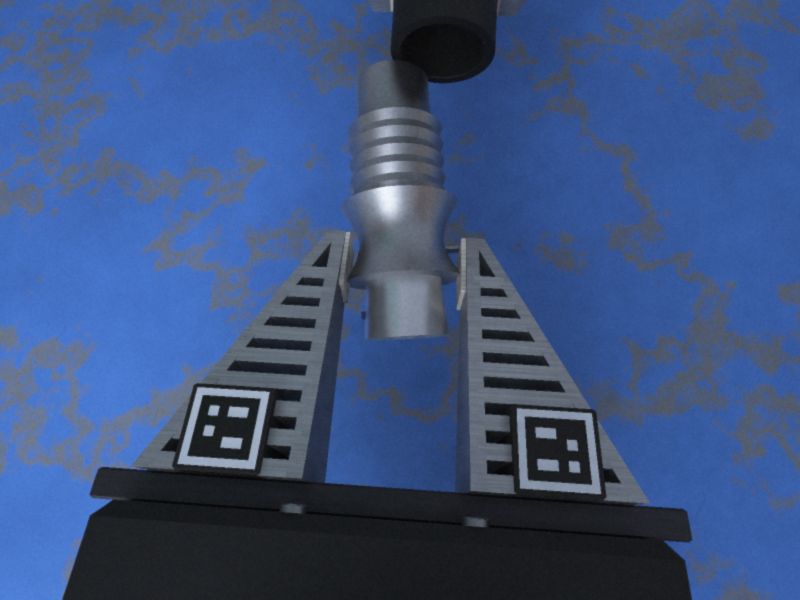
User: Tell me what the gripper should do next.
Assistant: Swing the grasped piece's rear end 7° to the left, pivoting on its tip. Move the grasped piece 13.5 mm to the right and 12.3 mm toward the viewer. Then slide it straight in.
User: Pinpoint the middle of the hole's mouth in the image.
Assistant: (442, 53)
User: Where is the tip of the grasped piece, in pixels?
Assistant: (391, 81)
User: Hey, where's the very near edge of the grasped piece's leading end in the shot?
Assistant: (391, 59)
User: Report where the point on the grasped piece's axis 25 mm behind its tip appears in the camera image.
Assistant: (396, 163)
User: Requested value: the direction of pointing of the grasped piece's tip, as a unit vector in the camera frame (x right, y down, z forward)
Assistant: [-0.06, -0.99, 0.12]
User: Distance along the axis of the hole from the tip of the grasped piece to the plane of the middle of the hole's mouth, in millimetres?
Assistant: 1.4 mm
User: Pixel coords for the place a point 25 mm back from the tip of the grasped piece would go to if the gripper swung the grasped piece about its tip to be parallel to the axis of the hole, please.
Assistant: (386, 163)
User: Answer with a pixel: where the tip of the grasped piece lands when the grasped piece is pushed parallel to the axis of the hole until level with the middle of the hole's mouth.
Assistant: (392, 77)
